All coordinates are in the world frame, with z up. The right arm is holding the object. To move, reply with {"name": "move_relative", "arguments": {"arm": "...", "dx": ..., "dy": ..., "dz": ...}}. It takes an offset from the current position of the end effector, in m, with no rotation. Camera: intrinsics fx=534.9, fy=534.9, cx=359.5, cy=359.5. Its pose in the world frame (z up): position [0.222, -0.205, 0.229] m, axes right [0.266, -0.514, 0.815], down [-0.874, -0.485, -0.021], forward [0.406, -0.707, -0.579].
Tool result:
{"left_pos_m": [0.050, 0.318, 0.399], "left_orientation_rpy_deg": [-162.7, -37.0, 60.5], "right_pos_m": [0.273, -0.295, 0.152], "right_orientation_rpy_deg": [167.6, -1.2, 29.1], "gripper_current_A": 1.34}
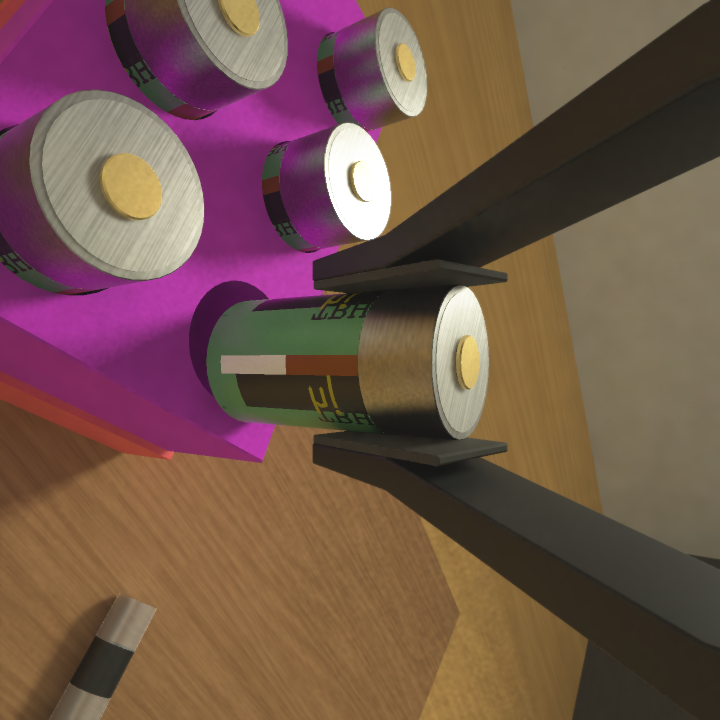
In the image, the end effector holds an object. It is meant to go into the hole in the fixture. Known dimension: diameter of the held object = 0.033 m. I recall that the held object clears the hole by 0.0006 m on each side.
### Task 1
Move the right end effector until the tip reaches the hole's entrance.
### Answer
{"name": "move_relative", "arguments": {"arm": "right", "dx": 0.004, "dy": 0.004, "dz": -0.002}}
